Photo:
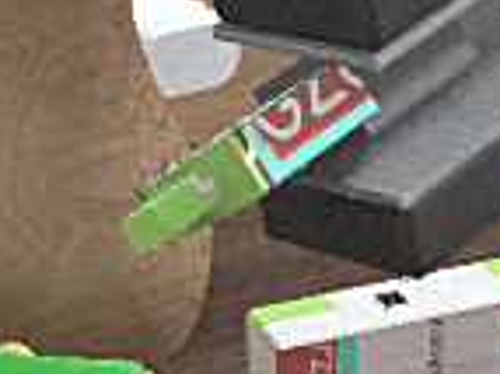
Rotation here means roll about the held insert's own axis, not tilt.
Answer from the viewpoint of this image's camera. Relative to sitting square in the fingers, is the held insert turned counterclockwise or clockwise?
counterclockwise

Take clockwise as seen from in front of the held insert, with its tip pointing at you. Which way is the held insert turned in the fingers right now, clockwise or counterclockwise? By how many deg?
32° counterclockwise

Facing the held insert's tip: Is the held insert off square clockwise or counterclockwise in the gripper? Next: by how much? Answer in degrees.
32° counterclockwise

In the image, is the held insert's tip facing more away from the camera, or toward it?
toward
